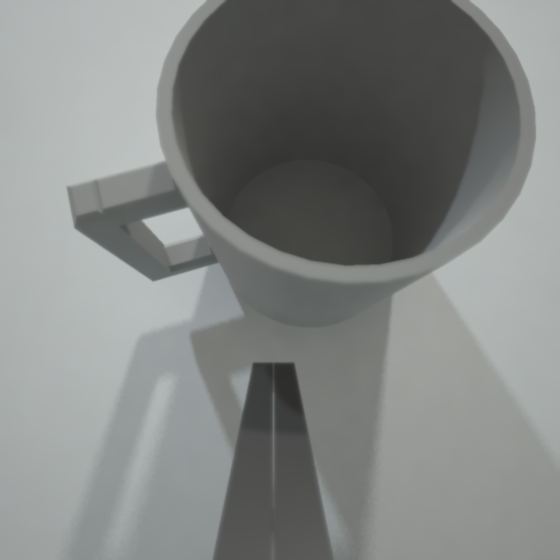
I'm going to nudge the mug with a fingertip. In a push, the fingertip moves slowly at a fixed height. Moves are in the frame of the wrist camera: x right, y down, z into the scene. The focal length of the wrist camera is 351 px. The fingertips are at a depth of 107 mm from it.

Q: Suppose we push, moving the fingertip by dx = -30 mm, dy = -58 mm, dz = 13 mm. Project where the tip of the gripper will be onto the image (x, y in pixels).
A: (186, 191)

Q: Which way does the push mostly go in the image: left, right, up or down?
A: up

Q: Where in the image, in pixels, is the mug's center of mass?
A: (303, 206)

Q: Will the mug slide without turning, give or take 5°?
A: No

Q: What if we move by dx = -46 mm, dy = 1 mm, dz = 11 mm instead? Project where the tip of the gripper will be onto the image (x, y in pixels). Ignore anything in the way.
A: (138, 367)

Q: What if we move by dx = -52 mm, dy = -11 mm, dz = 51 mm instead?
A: (159, 318)

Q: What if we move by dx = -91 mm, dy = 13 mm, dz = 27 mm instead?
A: (36, 387)

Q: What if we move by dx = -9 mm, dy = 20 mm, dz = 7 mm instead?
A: (246, 426)
